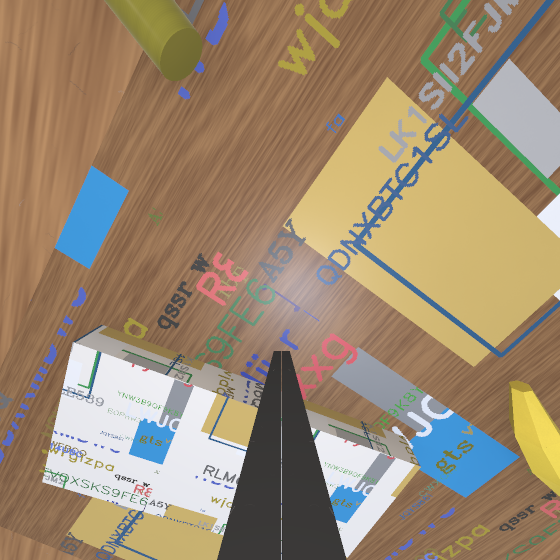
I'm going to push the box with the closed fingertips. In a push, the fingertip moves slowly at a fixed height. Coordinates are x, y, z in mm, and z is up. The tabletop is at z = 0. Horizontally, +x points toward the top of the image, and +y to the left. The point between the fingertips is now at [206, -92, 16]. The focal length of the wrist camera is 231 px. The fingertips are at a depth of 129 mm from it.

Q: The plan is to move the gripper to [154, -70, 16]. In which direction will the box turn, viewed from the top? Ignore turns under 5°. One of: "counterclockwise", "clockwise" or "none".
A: none

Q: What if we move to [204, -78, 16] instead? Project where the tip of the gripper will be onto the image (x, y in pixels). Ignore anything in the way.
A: [256, 367]

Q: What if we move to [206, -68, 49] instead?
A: [224, 412]

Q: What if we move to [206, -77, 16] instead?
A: [254, 363]
